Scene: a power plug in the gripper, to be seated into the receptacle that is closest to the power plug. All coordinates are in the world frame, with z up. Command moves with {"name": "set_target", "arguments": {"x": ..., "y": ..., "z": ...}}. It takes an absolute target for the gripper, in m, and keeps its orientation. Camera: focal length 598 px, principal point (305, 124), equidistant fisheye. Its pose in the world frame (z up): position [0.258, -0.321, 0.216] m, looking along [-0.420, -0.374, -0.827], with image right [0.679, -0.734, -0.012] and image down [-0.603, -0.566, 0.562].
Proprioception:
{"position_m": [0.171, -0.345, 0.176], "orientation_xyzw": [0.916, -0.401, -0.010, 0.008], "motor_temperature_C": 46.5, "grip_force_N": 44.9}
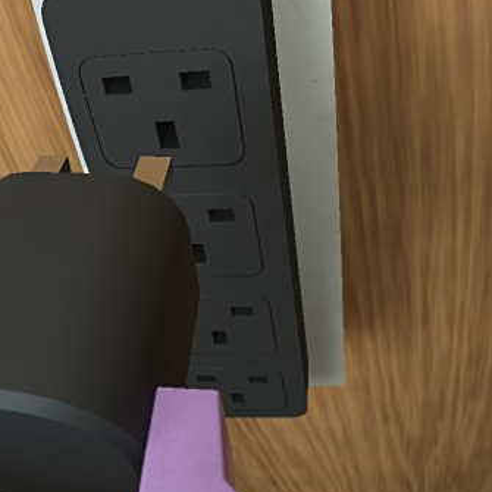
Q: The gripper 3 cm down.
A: {"name": "set_target", "arguments": {"x": 0.171, "y": -0.345, "z": 0.146}}
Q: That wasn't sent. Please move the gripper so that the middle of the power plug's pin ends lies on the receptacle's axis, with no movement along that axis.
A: {"name": "set_target", "arguments": {"x": 0.166, "y": -0.350, "z": 0.176}}
